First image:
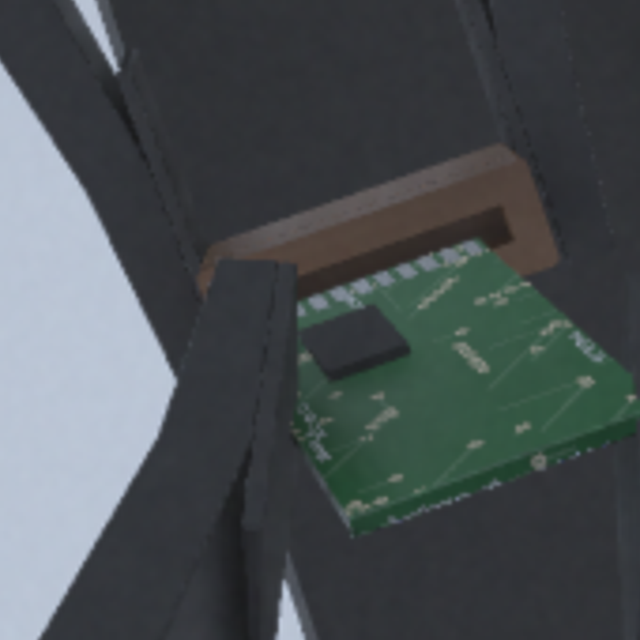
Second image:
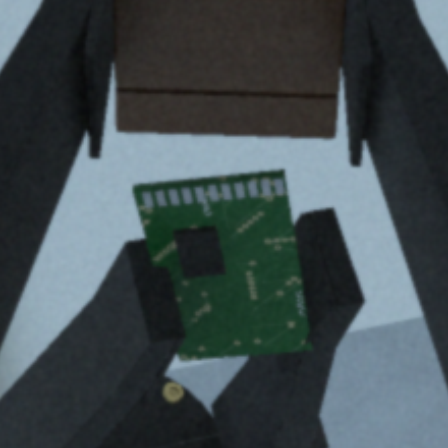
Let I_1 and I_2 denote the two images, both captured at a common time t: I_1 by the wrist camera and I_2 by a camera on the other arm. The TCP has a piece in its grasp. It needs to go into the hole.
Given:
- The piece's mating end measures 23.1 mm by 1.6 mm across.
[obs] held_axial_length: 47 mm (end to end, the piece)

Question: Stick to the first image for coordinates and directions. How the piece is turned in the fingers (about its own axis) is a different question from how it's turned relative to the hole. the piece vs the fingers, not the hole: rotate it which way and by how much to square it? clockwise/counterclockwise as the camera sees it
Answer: clockwise, 17°
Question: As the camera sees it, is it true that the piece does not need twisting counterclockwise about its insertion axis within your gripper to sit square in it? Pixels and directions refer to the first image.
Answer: Yes
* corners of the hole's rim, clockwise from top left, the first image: [241, 296], [502, 204], [515, 241], [254, 333]
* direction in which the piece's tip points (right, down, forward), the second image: [-0.14, -0.74, -0.65]
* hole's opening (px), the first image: [378, 268]
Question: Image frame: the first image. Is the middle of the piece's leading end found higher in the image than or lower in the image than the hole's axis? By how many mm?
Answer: 0.5 mm lower
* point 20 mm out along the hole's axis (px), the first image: [385, 296]
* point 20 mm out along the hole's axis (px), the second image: [223, 220]
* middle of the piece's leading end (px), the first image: [354, 290]
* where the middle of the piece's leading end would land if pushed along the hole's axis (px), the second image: [209, 115]
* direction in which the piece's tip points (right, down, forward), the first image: [-0.21, -0.29, 0.93]
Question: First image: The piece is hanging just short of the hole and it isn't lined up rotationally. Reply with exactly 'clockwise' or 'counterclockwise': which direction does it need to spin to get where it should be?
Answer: counterclockwise
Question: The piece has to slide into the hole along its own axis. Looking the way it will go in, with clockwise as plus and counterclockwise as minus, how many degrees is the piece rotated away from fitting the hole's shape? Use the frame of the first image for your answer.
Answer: +2°
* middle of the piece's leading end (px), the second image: [208, 179]
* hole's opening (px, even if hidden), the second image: [226, 114]
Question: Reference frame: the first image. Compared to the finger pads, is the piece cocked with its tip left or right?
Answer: left
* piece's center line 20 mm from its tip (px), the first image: [411, 357]
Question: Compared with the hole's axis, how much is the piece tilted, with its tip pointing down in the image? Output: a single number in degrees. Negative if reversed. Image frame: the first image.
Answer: -8
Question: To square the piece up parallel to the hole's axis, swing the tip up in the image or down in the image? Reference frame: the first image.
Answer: down
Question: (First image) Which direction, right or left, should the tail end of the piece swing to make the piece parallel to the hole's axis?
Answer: left
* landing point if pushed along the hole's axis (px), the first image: [351, 274]
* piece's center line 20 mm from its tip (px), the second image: [225, 259]
